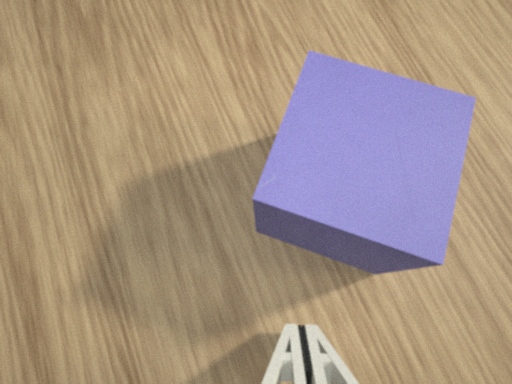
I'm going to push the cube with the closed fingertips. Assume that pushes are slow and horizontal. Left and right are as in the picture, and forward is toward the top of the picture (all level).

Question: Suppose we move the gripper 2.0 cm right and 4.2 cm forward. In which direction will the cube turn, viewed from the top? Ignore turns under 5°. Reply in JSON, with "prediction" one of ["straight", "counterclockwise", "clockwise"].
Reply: {"prediction": "counterclockwise"}
